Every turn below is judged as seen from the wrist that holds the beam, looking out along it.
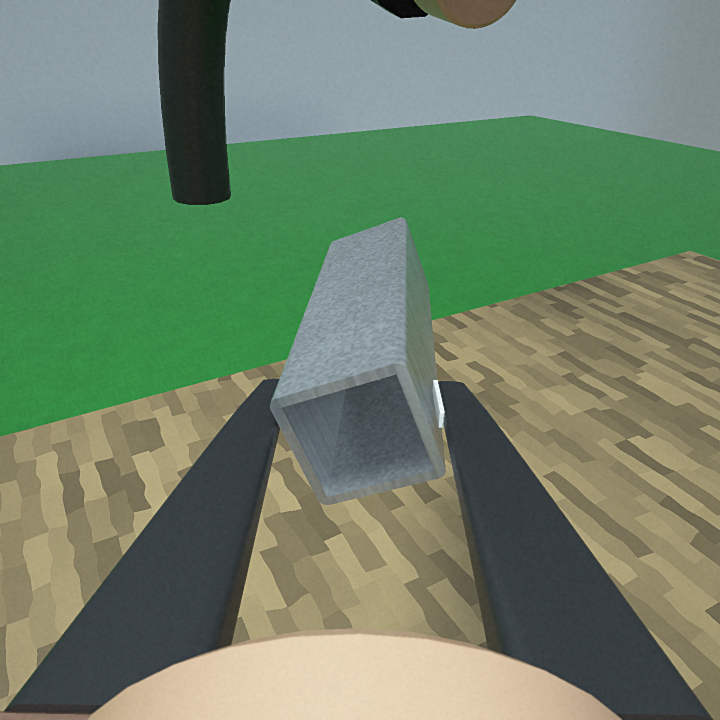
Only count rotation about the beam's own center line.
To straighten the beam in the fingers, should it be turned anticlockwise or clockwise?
clockwise
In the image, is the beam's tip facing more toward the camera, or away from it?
away
